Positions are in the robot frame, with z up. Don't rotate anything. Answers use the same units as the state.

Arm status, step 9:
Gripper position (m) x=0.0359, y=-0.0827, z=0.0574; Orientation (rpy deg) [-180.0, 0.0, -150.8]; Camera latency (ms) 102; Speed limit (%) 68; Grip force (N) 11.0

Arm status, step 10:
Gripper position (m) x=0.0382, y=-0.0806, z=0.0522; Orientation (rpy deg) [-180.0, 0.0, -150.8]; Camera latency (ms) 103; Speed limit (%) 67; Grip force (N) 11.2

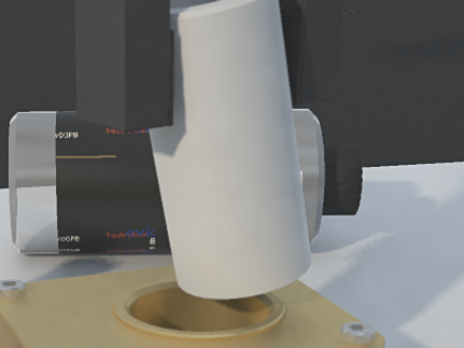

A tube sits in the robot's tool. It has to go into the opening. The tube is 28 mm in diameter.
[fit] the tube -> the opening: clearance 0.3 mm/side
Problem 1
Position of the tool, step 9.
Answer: x=0.0359, y=-0.0827, z=0.0574

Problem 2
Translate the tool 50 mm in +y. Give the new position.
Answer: x=0.0382, y=-0.0306, z=0.0522
